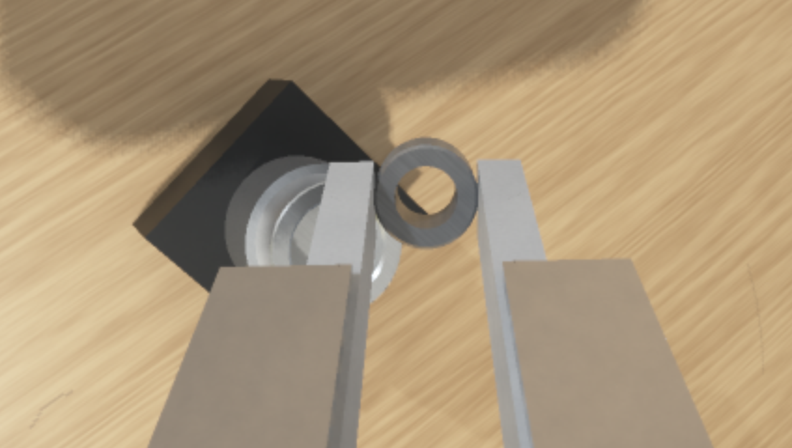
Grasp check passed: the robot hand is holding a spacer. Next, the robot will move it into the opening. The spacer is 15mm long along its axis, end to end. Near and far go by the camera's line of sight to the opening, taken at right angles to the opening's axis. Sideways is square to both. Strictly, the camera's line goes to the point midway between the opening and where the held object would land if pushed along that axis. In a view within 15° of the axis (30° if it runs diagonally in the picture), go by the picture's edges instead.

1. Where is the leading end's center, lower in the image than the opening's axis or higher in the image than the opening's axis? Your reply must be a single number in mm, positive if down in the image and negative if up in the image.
-17.3
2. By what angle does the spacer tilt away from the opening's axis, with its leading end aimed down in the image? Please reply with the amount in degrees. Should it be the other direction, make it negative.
-10
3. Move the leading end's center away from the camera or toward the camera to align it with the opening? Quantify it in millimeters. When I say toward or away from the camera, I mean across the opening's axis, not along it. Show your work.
Leading end at (425, 185), opening at (338, 248)
Gap along the axis ≈ 11.7 mm
Pushed straight in, it lands at (402, 179)
Its miss has a component of 33.9 px away from the camera
Scale that way ≈ 4.69 px/mm
Offset = 33.9 / 4.69 = 7.2 mm
So: 7.2 mm toward
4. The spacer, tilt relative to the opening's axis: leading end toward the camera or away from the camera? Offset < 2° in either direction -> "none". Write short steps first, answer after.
Leading end at (425, 185)
10 mm back along its center line: (426, 193)
If it were straight, that would be at (447, 191)
The difference has a component of 17.7 px toward the camera
At about 5.01 px/mm, that's 17.7 / 5.01 = 3.5 mm
Its rear end leans asin(3.5 / 10) = 20° that way, so its leading end points away from the camera
So: away
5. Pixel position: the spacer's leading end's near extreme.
(381, 164)
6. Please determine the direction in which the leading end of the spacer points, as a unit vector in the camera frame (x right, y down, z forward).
[-0.04, -0.07, 1.00]
